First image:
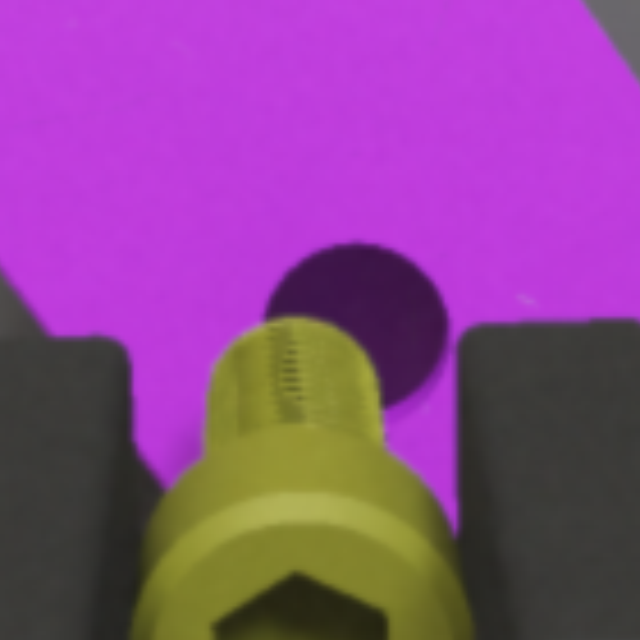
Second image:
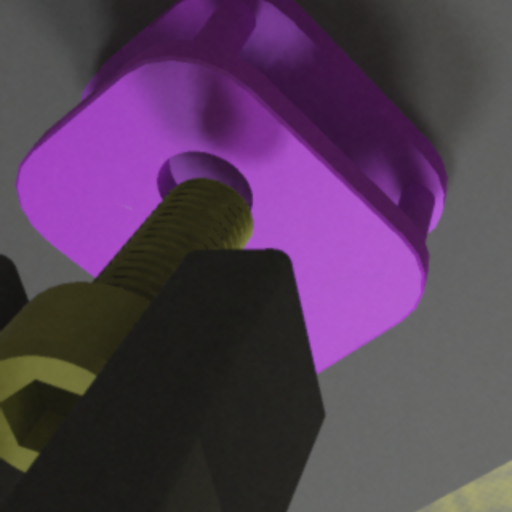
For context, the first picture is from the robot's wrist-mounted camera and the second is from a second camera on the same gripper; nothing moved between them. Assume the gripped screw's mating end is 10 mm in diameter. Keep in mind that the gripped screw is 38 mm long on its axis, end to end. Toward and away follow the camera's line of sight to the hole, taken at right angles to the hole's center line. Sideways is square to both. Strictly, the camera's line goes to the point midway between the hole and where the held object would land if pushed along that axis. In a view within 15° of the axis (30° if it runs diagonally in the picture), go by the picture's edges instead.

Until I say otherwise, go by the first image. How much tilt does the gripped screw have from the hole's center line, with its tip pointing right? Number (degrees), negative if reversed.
-1
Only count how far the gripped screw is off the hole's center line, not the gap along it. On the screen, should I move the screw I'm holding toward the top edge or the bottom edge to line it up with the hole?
top
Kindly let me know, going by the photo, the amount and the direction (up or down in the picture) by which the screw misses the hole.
Down, 2.0 mm
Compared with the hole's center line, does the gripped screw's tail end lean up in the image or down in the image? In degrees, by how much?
Down, 6°
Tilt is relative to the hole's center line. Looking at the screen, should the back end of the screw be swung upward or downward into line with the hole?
upward
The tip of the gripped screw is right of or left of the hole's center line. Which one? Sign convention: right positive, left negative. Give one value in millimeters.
-3.6
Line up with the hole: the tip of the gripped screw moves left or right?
Right
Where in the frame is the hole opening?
[355, 337]
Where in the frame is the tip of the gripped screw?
[294, 399]
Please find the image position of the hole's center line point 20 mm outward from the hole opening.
[360, 408]
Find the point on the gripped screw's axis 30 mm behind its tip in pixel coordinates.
[300, 599]
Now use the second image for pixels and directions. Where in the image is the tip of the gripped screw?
[210, 215]
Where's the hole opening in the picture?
[205, 191]
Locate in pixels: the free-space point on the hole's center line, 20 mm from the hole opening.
[147, 292]
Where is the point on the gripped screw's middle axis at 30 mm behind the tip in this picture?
[95, 368]
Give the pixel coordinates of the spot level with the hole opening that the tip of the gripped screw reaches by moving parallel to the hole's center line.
[231, 177]
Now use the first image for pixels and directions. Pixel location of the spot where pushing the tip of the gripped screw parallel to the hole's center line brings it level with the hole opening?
[295, 371]
